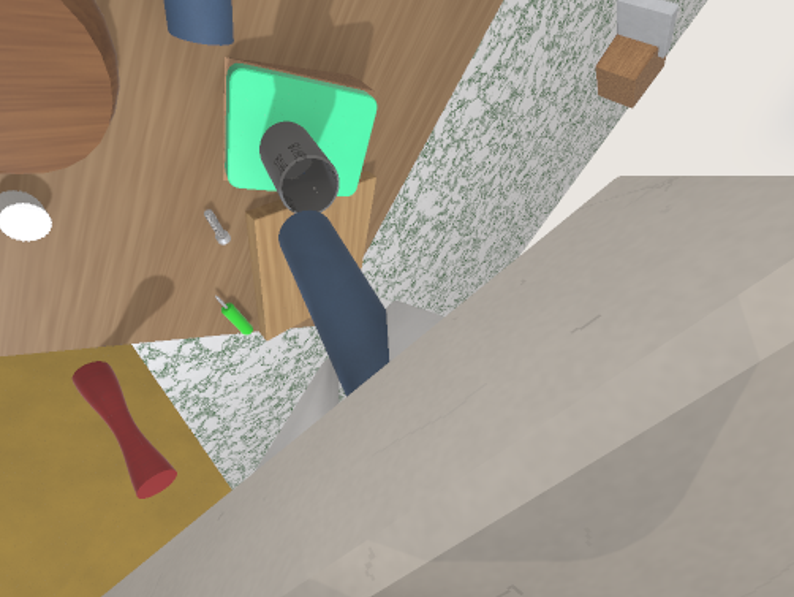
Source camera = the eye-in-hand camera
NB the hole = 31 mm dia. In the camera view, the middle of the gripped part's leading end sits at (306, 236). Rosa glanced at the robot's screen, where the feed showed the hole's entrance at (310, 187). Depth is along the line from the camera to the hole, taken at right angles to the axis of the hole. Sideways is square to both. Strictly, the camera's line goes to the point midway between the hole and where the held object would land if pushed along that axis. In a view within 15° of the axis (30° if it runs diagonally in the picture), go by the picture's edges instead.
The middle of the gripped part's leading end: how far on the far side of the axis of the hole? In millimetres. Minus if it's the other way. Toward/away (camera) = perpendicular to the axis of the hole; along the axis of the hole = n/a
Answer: 4.6
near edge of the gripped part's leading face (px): (292, 214)
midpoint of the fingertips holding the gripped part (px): (362, 337)
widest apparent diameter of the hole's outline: 58 px
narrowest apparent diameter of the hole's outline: 53 px
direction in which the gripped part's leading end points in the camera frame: [-0.38, -0.70, 0.61]
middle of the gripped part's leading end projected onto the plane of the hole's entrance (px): (291, 208)
